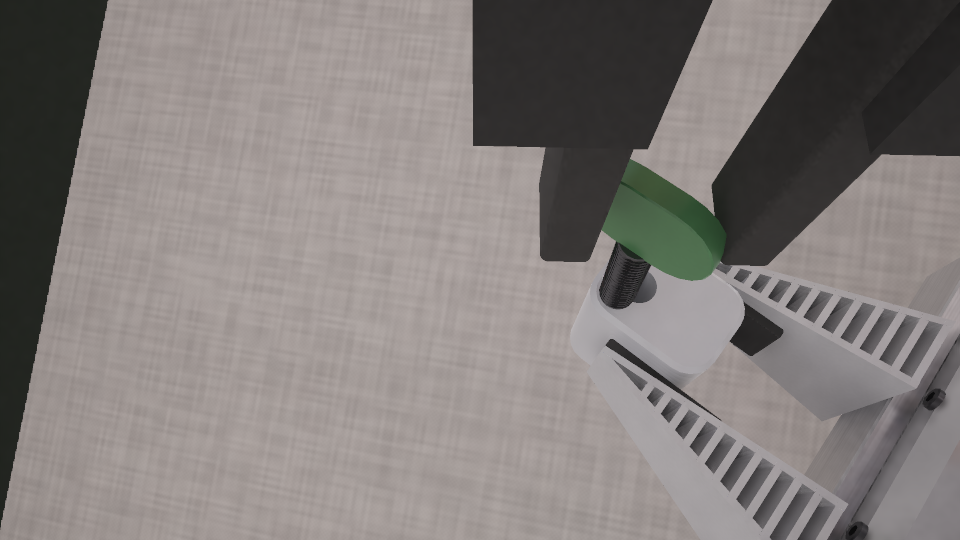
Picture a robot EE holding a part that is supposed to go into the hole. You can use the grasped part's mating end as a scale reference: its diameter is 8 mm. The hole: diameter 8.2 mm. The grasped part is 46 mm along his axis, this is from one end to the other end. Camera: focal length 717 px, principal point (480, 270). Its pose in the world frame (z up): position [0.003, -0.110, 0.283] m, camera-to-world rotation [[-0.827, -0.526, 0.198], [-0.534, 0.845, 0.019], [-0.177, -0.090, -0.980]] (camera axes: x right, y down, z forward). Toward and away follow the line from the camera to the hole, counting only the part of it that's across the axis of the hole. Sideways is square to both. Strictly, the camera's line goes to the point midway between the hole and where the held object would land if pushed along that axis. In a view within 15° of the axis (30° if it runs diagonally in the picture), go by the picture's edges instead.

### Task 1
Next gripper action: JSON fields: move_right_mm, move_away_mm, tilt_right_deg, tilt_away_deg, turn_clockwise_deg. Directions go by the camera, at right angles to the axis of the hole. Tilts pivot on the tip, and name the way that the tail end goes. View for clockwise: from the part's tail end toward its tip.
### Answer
{"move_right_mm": 3.1, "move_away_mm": 4.3, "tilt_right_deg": 2, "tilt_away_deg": 0, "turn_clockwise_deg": 0}

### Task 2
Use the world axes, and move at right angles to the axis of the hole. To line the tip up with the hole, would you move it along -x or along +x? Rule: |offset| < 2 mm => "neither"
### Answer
-x

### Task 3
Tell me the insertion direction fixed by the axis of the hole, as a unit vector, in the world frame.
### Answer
[0.00, 0.33, -0.94]

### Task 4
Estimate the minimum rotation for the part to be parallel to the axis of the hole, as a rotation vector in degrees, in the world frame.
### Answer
[0, -2, -1]

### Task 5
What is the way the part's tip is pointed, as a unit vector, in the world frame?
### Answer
[-0.04, 0.33, -0.94]

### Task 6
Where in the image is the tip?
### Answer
(616, 293)

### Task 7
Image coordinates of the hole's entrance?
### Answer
(638, 285)

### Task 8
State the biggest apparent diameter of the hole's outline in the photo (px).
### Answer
38

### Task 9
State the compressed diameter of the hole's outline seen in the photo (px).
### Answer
34

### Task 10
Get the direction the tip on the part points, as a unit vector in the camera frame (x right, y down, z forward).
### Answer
[0.02, 0.39, 0.92]

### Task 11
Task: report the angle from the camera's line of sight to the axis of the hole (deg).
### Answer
24

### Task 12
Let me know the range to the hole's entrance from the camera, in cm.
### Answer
16.2 cm

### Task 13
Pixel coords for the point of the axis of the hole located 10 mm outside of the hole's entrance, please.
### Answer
(648, 268)

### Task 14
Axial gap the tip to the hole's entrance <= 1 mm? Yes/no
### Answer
yes

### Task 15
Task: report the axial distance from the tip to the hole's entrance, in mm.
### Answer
0.3

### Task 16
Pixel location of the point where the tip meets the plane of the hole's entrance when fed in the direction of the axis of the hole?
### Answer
(616, 293)
